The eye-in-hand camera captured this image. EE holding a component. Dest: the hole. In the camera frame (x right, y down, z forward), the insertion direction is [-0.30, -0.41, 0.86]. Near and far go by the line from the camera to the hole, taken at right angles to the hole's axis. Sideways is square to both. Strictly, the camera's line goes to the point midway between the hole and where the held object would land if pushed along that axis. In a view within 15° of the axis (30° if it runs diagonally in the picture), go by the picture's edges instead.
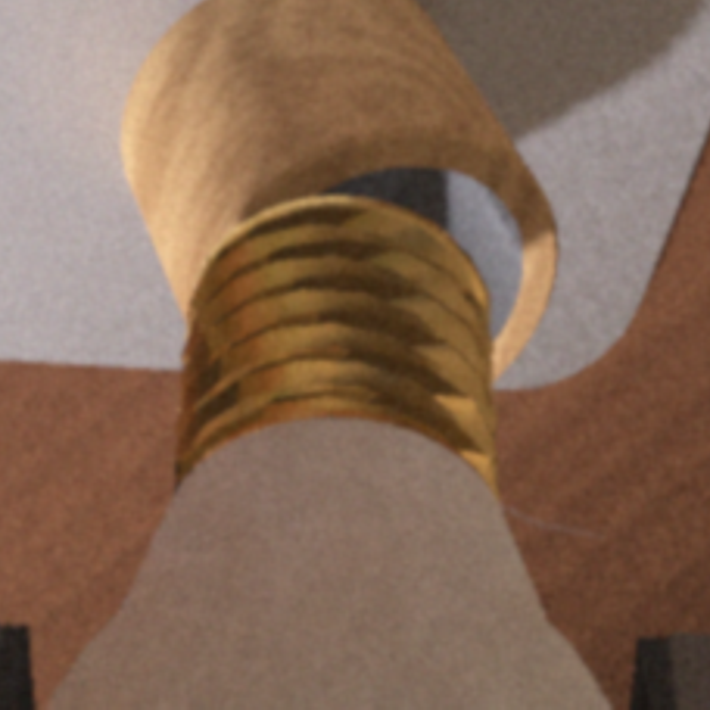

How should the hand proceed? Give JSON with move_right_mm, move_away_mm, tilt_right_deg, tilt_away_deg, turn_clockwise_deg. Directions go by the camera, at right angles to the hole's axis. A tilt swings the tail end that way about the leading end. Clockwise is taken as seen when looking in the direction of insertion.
{"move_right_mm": 2.5, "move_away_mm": 5.3, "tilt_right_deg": 19, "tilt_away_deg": 2, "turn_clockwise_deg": 0}
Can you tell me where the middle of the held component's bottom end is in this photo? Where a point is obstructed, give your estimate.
(339, 304)
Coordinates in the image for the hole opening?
(382, 294)
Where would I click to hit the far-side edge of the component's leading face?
(387, 398)
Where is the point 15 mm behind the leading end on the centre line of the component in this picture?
(335, 511)
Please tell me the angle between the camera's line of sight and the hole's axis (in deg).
41
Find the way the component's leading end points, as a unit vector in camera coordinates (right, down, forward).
[0.01, -0.51, 0.86]
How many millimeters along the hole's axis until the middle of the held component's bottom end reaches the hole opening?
5 mm
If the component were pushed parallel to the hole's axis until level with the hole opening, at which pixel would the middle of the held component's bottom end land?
(312, 250)
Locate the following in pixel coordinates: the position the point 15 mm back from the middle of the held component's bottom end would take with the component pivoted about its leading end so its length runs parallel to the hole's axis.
(427, 481)
